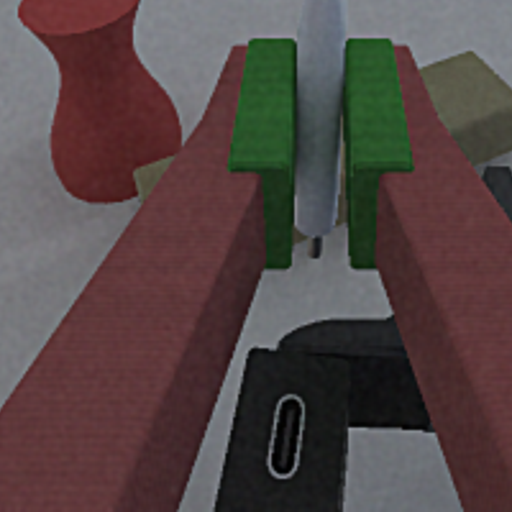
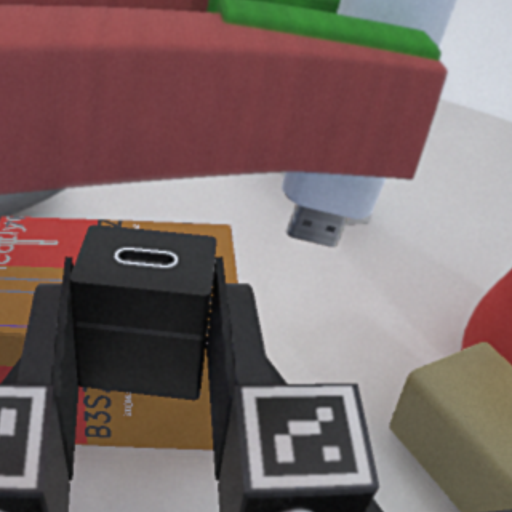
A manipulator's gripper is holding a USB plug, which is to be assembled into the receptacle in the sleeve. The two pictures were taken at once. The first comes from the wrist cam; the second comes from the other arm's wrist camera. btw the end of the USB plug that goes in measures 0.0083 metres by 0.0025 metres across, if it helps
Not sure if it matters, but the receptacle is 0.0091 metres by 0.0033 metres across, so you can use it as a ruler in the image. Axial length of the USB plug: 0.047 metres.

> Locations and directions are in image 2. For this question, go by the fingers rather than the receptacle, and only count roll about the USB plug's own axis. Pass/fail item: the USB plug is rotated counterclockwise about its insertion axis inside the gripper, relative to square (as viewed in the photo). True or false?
False
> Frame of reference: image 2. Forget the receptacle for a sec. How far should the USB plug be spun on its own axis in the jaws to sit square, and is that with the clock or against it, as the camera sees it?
6 degrees against the clock
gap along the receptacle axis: 7.2 mm
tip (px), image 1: (316, 239)
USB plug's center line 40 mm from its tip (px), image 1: (322, 24)
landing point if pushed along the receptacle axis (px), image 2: (304, 277)
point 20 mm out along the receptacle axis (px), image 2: (148, 143)
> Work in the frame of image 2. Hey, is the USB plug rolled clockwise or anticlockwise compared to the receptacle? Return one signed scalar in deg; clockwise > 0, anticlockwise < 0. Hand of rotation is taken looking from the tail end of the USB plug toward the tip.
-2
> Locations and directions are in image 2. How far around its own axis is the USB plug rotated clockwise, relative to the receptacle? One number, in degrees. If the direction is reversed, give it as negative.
-2
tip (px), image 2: (311, 239)
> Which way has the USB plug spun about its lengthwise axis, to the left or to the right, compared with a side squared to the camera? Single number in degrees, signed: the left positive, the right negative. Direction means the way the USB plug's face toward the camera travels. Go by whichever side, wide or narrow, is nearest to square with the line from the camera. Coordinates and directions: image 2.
-16
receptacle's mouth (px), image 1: (286, 435)
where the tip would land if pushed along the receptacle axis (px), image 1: (316, 266)
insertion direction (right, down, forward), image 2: [-0.02, 0.77, 0.64]
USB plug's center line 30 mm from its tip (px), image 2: (379, 57)
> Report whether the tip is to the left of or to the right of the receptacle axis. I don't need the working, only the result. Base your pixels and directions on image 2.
right
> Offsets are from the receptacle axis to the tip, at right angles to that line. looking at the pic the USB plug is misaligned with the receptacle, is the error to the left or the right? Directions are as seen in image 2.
to the right
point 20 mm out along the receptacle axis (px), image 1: (281, 355)
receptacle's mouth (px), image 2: (146, 257)
